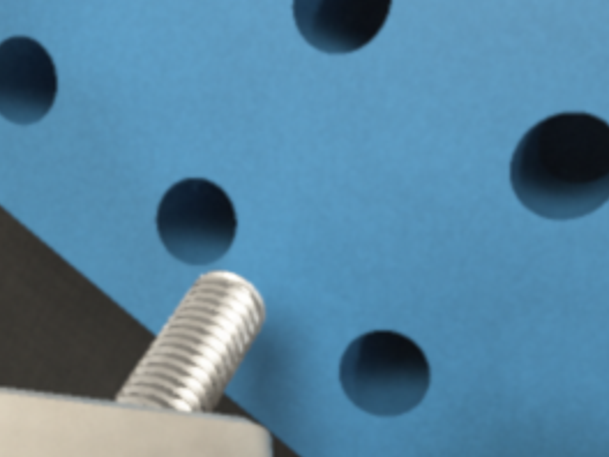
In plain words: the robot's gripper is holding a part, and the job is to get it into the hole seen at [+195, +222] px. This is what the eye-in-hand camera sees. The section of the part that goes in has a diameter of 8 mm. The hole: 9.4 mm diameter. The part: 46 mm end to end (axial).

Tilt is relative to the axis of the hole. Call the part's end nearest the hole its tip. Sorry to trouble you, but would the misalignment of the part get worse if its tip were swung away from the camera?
No
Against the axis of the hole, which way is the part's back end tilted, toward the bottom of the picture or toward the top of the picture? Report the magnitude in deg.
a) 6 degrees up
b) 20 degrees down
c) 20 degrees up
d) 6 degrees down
b
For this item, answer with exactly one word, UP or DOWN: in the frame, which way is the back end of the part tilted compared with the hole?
DOWN
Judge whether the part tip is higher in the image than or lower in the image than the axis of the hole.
lower
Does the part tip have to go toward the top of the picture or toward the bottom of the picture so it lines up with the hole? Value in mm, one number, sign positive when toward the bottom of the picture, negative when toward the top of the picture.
-9
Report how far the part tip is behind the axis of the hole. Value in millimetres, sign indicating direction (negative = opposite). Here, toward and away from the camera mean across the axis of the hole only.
-4
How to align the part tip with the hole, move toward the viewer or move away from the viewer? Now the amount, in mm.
away, 4 mm
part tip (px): (229, 302)
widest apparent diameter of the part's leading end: 78 px
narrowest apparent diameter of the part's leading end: 56 px
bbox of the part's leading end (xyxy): [193, 269, 266, 333]
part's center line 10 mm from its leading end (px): (187, 368)
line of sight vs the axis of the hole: 24 degrees
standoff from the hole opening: 10 mm
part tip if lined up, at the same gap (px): (158, 236)
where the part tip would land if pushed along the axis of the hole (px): (261, 282)
